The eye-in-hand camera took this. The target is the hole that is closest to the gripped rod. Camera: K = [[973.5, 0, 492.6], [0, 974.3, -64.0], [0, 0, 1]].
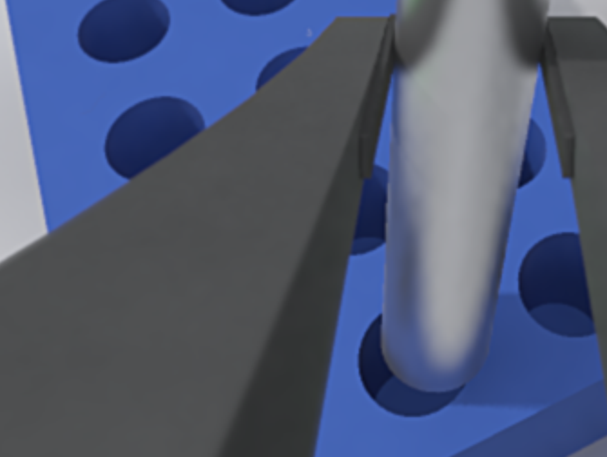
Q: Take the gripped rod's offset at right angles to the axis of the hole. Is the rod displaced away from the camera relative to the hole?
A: Yes
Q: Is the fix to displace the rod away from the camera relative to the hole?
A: No
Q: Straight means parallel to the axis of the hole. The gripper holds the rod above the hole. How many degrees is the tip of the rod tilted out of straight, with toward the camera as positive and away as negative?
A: +9°
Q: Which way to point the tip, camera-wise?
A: Away from the camera.
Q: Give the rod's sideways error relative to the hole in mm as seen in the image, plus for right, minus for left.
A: +3.7 mm
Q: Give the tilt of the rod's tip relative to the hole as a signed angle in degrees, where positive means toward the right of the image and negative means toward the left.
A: -5°
